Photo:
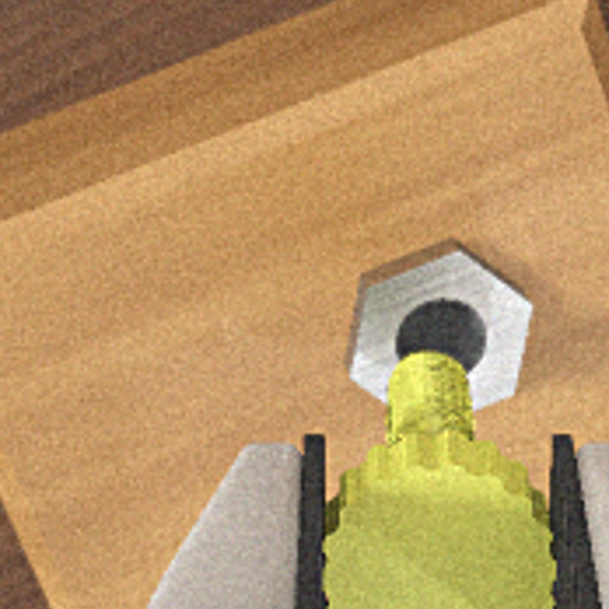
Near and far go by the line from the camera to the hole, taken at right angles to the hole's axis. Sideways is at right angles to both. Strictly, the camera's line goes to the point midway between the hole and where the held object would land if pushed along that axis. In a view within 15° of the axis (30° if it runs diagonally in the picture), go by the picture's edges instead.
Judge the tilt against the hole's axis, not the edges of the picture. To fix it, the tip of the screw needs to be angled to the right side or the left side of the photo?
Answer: It needs to be angled to the left side.

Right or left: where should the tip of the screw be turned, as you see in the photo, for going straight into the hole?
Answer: left

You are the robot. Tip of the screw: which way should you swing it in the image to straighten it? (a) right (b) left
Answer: b

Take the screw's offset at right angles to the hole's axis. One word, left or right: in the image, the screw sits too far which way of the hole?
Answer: left

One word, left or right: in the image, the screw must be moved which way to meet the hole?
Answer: right

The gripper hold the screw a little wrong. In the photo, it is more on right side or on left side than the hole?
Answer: Left side

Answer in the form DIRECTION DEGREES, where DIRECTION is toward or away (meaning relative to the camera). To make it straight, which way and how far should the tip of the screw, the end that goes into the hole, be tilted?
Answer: toward 6

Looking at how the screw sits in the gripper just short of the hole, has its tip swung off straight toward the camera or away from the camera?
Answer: Its tip has swung 6° away from the camera.
